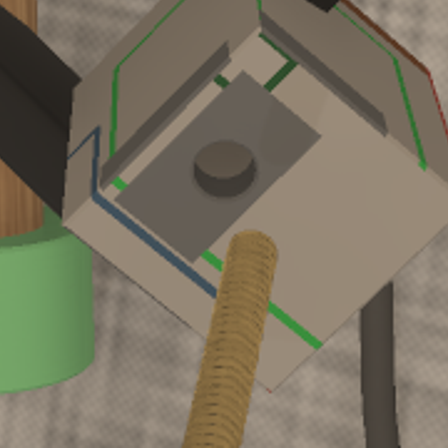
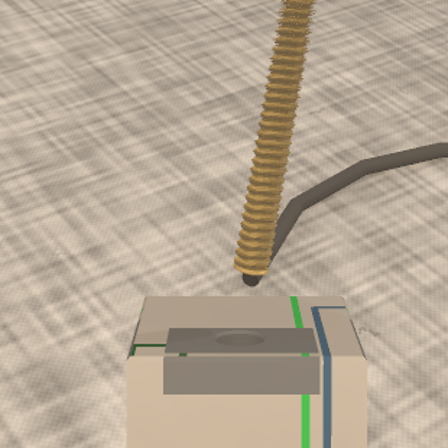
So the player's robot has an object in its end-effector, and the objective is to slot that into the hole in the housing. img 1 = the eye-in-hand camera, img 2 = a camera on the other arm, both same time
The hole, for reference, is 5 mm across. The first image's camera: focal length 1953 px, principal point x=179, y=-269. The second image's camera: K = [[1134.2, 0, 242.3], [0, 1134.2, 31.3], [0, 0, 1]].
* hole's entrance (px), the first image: x=224, y=171
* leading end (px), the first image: x=253, y=250
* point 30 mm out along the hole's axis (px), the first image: x=240, y=392
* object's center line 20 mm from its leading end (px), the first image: x=217, y=420
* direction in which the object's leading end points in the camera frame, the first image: [0.16, -0.33, 0.93]
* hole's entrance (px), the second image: x=239, y=338
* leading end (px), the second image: x=250, y=269
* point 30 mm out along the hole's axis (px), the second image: x=240, y=48
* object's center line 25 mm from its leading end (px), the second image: x=291, y=40
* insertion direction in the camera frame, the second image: [0.00, 1.00, 0.03]
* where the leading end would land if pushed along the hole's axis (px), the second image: x=250, y=327
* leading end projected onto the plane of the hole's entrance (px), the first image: x=249, y=210
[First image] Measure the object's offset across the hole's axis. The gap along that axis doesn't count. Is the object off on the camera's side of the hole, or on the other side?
the other side
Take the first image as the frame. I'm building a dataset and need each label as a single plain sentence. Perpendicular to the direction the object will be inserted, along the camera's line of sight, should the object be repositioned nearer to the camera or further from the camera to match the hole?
It should be repositioned nearer to the camera.
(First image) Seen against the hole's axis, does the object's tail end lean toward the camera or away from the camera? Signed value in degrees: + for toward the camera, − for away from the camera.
-4
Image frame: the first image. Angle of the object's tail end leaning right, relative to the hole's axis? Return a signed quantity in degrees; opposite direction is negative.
-10
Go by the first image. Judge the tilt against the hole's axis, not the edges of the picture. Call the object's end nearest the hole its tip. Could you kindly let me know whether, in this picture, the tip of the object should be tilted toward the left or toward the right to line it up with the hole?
The tip should be tilted toward the left.
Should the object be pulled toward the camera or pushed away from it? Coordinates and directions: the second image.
pulled
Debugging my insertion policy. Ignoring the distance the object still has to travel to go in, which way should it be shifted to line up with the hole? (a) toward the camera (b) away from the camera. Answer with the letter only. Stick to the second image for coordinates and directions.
a
